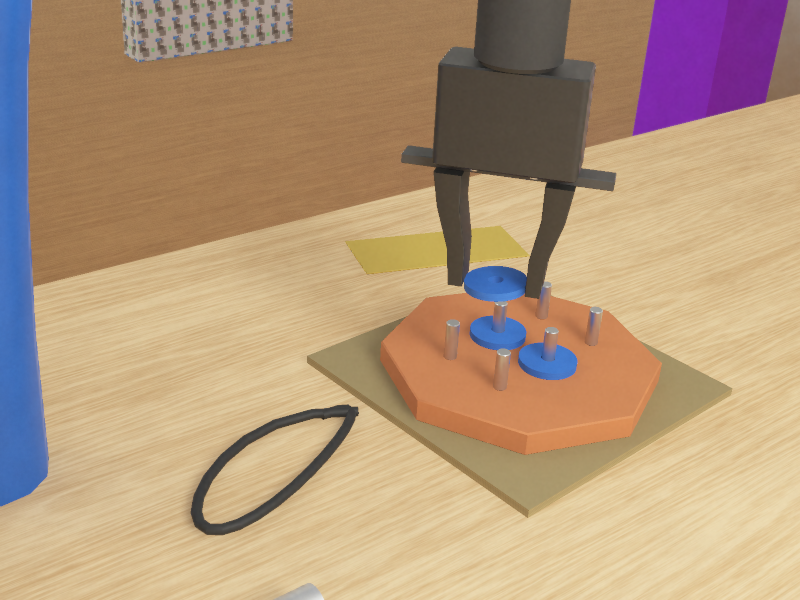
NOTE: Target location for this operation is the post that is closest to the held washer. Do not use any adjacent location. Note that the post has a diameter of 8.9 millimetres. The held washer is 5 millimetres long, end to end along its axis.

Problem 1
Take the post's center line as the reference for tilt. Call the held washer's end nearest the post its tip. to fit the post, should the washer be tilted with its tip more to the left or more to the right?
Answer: left
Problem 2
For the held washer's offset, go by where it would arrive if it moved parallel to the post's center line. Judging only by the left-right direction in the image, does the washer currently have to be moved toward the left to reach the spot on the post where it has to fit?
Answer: No
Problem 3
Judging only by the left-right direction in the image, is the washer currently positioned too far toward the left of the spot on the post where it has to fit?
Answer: Yes
